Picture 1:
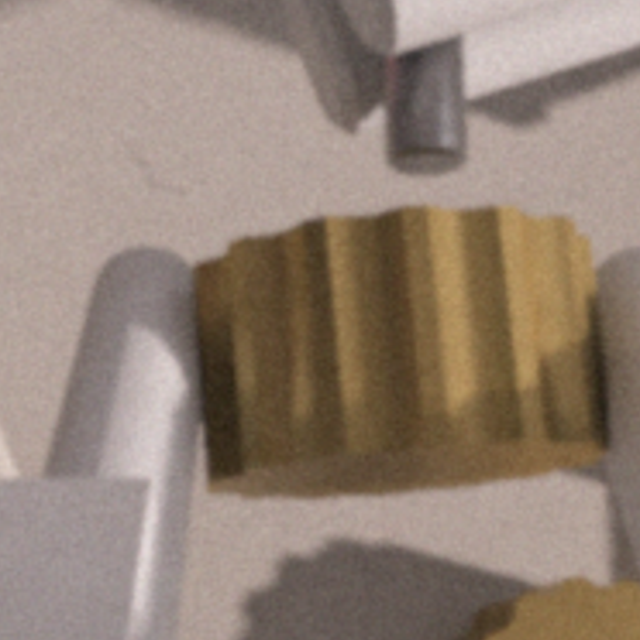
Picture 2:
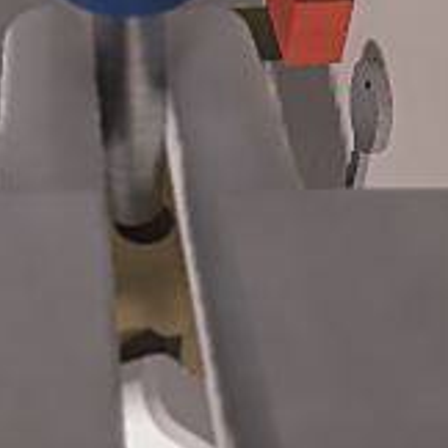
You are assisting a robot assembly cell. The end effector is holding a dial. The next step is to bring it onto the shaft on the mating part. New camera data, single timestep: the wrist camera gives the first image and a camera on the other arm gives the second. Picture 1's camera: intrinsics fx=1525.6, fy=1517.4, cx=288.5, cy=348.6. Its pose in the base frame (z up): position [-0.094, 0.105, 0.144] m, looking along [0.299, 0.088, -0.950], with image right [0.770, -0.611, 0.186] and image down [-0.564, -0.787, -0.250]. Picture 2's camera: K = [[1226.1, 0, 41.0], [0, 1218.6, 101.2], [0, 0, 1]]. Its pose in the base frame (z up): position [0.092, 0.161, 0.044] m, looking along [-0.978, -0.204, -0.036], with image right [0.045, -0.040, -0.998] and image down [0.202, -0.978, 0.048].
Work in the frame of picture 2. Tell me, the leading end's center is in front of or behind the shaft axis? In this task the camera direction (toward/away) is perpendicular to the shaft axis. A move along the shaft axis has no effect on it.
behind

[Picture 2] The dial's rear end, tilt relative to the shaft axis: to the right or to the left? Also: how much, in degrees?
1° left

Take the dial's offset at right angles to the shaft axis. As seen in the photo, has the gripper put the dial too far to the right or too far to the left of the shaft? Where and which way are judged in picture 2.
It has put it too far to the right.

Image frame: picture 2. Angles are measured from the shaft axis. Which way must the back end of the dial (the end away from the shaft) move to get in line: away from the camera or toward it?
Away from the camera
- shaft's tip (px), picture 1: (426, 165)
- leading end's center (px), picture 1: (388, 263)
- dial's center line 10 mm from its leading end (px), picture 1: (399, 381)
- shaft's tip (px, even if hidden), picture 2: (131, 202)
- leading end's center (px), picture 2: (143, 220)
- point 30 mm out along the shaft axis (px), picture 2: (133, 334)
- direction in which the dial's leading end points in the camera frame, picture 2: [-0.05, -0.70, -0.71]
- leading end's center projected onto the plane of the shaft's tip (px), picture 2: (143, 180)
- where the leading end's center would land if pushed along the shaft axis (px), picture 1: (387, 169)
